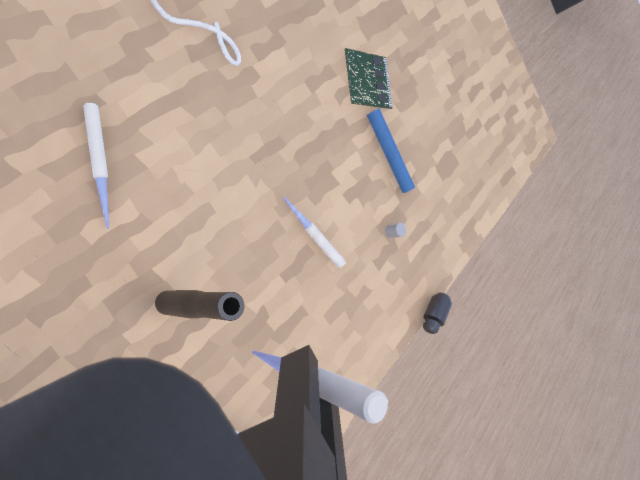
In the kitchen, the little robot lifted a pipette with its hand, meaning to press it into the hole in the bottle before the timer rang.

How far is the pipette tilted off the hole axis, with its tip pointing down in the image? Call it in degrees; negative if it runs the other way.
-5

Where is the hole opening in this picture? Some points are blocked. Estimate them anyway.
[231, 306]

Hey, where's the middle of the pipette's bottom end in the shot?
[253, 352]

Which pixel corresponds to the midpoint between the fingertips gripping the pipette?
[309, 376]

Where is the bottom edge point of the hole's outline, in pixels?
[229, 315]

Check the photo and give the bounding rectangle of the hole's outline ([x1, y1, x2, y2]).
[222, 297, 239, 315]

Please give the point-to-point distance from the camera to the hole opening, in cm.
24.7 cm

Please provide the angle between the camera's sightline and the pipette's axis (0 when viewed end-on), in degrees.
27°

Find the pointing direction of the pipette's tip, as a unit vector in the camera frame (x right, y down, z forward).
[-0.54, 0.00, 0.84]

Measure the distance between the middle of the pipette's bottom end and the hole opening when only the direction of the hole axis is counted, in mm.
30 mm

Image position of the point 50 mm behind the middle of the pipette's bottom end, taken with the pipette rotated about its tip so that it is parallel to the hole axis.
[308, 365]

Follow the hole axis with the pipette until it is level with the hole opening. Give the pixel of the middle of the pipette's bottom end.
[229, 346]
